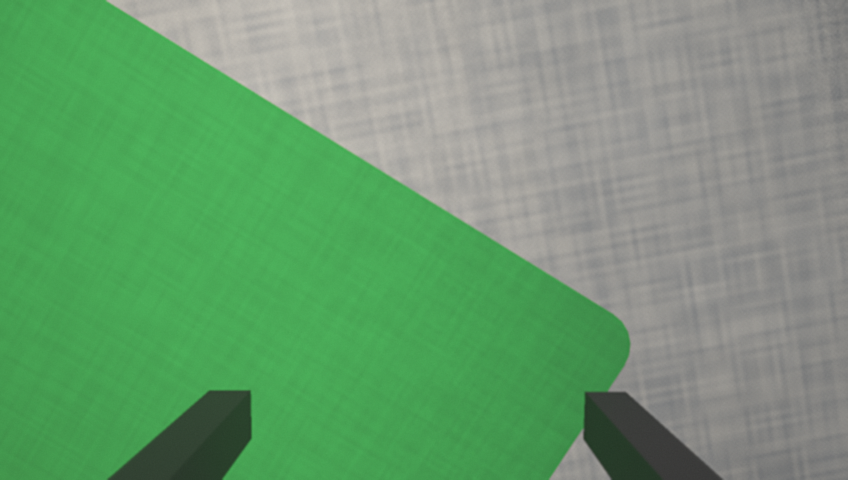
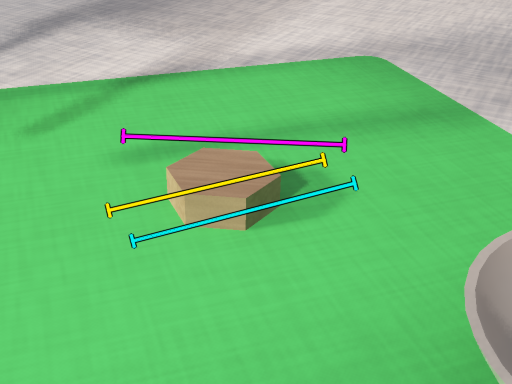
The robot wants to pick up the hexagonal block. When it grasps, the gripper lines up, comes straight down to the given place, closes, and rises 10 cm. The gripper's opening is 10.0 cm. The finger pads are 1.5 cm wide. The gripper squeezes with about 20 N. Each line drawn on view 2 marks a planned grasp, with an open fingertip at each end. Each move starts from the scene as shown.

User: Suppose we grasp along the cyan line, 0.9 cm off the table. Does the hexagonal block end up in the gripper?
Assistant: No

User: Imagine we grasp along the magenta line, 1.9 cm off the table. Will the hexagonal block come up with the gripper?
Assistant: No.
